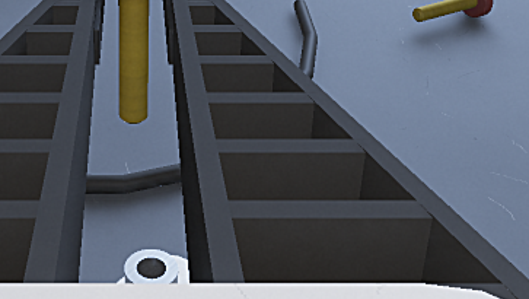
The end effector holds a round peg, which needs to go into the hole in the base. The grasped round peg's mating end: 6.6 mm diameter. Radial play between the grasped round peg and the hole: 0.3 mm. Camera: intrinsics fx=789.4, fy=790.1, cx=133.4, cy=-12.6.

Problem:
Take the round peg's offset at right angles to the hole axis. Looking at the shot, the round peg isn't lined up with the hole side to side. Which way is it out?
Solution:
Left

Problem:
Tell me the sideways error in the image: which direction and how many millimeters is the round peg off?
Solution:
Left, 4 mm

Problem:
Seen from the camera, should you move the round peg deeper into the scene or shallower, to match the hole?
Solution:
Shallower

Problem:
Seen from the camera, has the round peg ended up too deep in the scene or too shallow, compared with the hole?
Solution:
Too deep

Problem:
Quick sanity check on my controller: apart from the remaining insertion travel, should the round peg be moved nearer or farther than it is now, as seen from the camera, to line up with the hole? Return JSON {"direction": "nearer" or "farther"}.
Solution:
{"direction": "nearer"}
